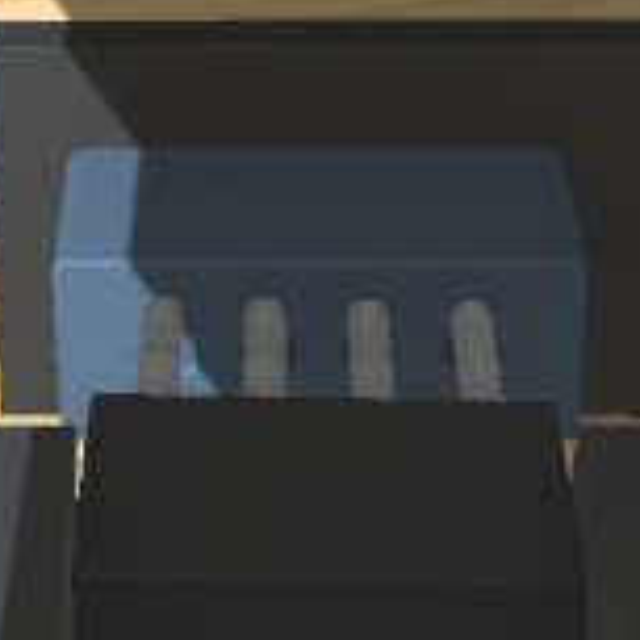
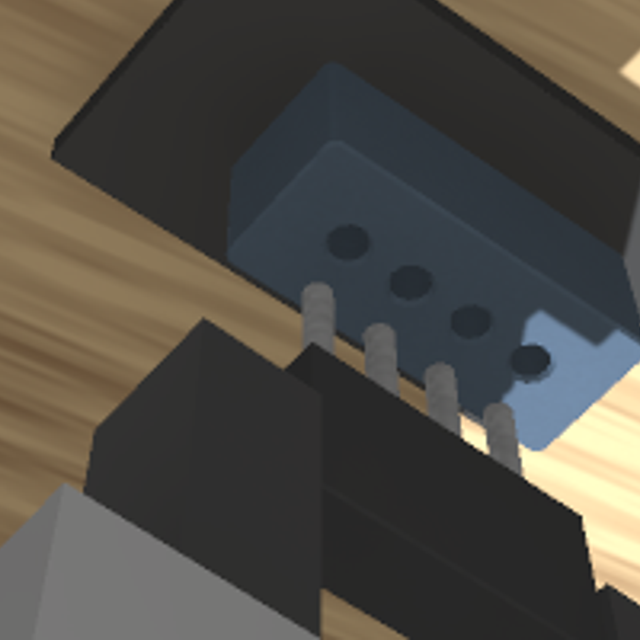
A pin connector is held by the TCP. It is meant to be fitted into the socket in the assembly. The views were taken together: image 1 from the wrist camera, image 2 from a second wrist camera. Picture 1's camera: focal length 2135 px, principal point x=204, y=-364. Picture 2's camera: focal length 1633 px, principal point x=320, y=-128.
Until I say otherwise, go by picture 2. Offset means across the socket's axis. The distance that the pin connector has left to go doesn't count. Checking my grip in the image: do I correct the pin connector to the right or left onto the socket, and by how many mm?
Right, 3.7 mm
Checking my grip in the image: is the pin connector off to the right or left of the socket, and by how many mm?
Left, 3.7 mm
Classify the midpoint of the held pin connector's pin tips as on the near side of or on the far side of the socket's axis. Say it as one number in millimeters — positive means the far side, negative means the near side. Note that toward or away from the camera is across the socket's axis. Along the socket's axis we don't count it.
4.2
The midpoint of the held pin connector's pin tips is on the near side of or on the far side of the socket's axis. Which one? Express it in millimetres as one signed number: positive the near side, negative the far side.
-4.2
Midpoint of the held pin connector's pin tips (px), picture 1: x=316, y=315
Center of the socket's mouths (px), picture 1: x=319, y=355
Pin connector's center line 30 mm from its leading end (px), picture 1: x=326, y=622
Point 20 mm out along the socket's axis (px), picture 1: x=326, y=547
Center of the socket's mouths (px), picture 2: x=441, y=306
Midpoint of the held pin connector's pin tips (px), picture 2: x=409, y=356
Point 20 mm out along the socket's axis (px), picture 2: x=459, y=451
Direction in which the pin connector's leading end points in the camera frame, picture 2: [-0.01, -0.41, 0.91]
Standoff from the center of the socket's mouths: 2.1 mm
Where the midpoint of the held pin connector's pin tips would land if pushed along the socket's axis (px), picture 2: x=408, y=342
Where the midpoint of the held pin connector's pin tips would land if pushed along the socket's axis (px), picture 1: x=315, y=298
